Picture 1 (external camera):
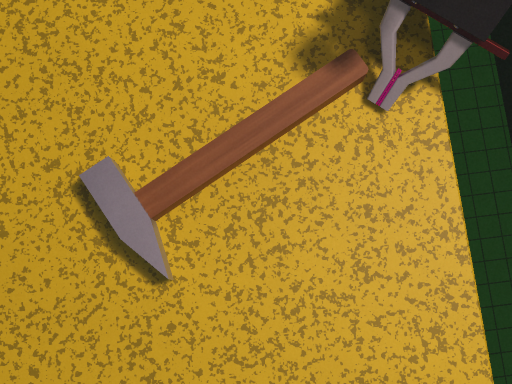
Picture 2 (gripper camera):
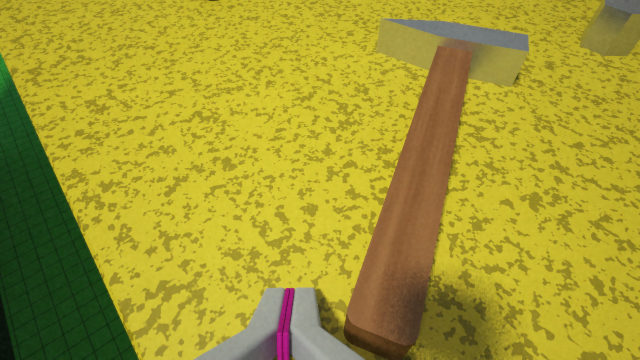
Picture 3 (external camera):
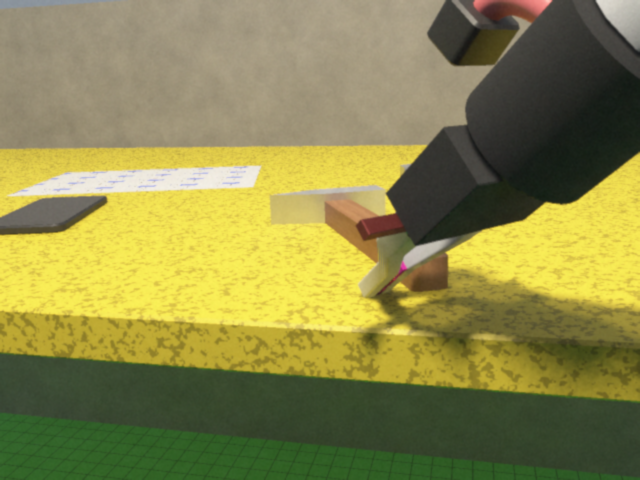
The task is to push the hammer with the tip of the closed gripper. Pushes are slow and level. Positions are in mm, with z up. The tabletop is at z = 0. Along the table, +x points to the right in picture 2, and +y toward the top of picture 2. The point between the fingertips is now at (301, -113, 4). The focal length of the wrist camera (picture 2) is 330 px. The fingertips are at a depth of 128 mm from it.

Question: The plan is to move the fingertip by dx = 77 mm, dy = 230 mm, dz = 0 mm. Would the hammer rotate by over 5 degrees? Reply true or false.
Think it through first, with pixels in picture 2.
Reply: The push goes from (290, 299) to (396, 33).
In picture 2, it goes mostly up.
The center of mass is at (456, 59). Projected to the push's height, it's at (452, 70).
The push's line passes left of the center of mass.
Pushing up, left of the center of mass, turns it clockwise.
Answer: true
